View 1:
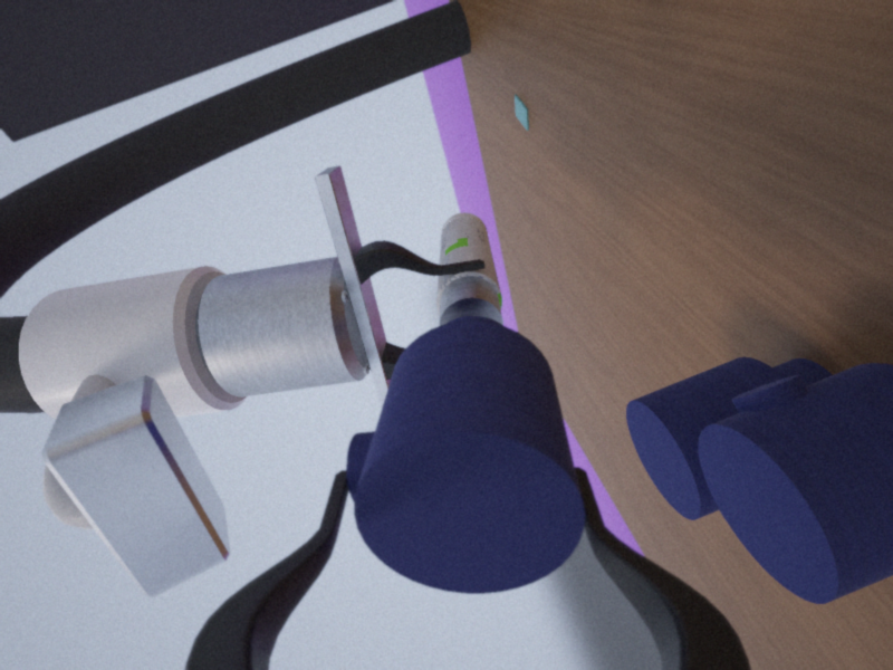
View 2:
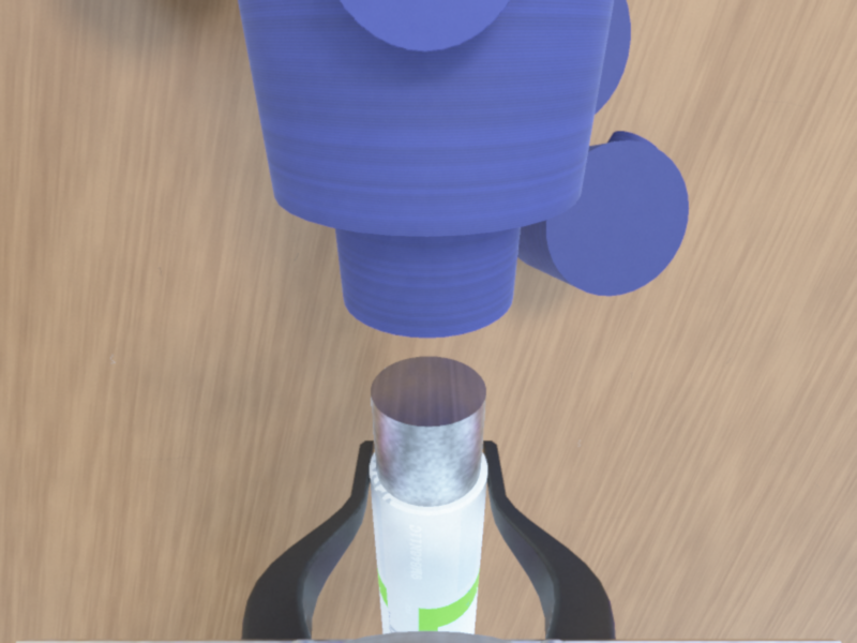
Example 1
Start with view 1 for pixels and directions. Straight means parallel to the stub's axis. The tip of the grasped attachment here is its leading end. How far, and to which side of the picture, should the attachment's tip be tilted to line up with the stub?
3° to the left
